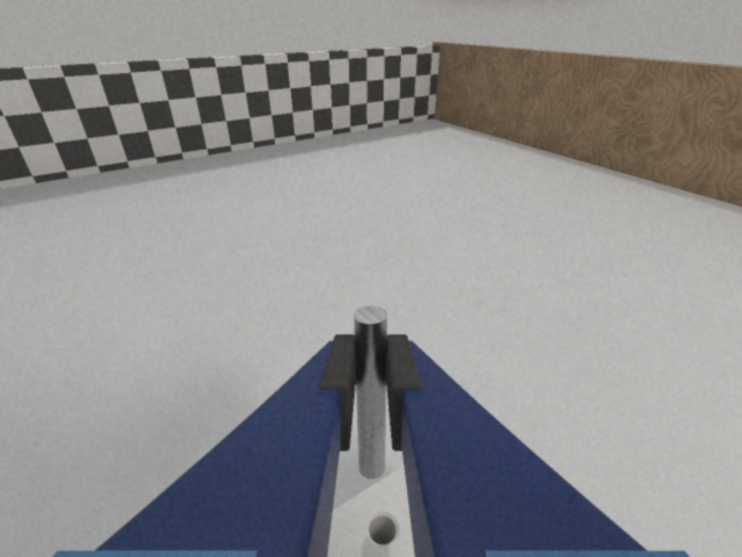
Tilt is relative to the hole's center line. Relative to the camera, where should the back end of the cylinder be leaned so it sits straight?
Toward the camera

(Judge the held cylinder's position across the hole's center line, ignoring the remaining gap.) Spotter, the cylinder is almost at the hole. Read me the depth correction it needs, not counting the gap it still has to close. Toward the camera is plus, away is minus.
+10.3 mm

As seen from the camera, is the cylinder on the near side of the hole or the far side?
far

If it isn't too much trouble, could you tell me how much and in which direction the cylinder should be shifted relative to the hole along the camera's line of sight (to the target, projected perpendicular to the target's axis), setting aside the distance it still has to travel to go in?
10.3 mm toward the camera

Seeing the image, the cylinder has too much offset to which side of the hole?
The left

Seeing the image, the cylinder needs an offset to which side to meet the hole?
The right

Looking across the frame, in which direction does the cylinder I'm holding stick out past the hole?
To the left.
